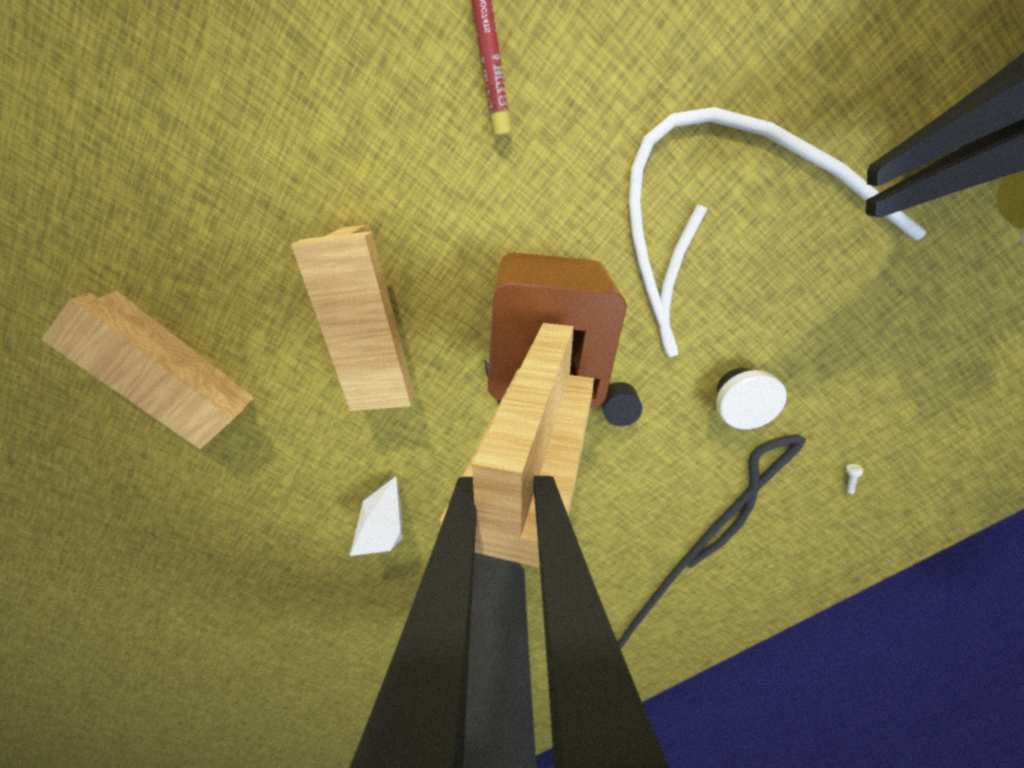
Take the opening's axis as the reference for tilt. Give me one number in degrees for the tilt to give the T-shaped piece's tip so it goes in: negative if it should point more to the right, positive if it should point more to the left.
+14°
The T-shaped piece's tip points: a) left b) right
b
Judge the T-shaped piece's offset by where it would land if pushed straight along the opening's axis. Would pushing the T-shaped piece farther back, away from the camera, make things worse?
No
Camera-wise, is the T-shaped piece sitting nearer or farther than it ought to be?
nearer
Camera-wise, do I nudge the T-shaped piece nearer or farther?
farther
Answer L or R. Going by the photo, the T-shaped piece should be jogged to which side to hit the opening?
R
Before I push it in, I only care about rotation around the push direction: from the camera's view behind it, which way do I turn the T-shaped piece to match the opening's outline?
Clockwise
